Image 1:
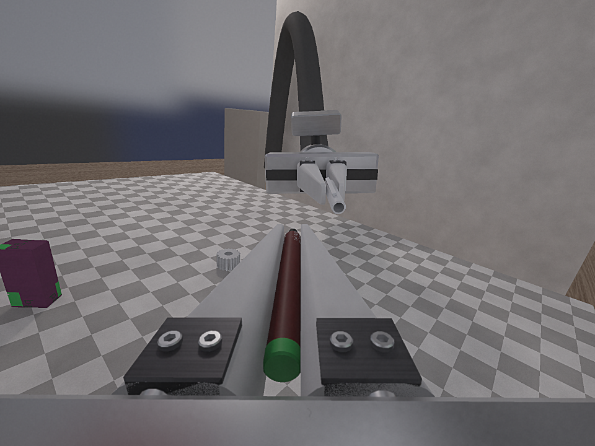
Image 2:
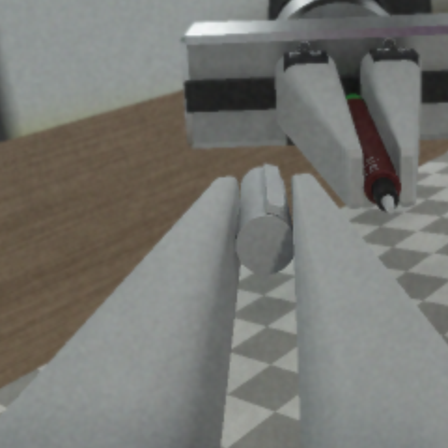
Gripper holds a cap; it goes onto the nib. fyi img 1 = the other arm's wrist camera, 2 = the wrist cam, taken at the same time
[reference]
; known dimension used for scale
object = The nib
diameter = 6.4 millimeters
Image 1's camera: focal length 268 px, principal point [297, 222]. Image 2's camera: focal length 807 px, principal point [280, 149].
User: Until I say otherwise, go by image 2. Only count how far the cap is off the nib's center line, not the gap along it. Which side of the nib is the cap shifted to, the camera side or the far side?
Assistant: The camera side, 15.3 mm.

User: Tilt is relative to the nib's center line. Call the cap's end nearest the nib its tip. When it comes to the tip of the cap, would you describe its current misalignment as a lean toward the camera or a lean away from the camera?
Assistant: Away

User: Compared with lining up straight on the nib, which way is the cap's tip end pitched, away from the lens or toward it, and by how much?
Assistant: Away from the lens, 8°

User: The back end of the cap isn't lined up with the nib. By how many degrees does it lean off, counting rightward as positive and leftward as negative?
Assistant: +3°

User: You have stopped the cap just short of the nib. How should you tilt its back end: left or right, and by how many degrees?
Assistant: Left, 3°
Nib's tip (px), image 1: [293, 229]
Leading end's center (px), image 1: [338, 207]
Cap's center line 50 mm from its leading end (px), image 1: [328, 185]
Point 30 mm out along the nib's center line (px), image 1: [294, 216]
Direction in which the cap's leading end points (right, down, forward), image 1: [0.03, 0.43, -0.90]
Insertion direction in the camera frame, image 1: [-0.01, 0.30, -0.95]
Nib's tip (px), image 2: [391, 210]
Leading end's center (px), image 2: [262, 188]
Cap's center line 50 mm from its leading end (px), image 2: [265, 244]
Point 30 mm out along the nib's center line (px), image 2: [409, 260]
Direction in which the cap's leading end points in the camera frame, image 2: [-0.03, -0.14, 0.99]
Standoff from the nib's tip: 12.8 mm
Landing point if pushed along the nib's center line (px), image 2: [263, 171]
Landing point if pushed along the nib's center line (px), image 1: [341, 212]
